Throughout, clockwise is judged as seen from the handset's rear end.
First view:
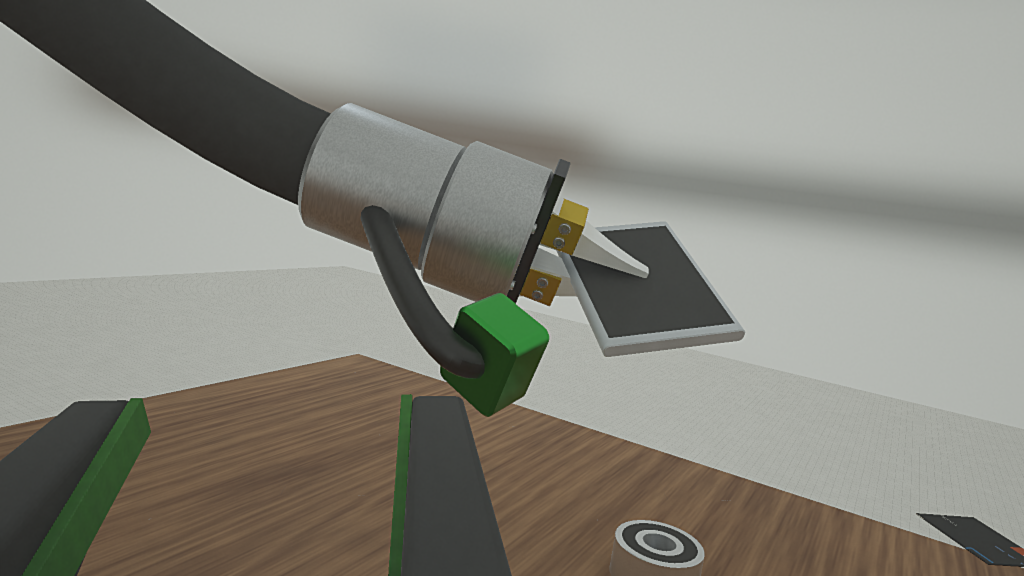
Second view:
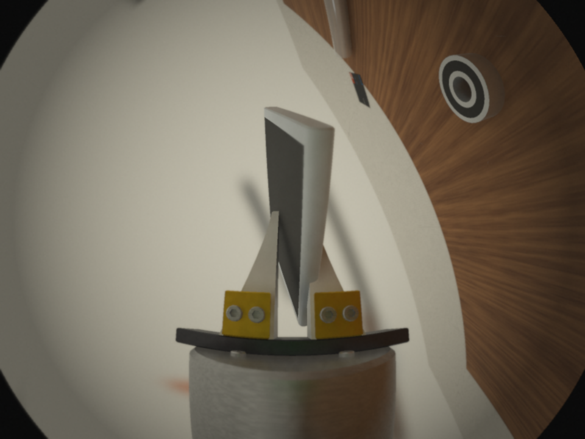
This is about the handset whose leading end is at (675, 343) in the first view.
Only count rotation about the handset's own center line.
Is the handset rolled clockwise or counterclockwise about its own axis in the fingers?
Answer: Clockwise
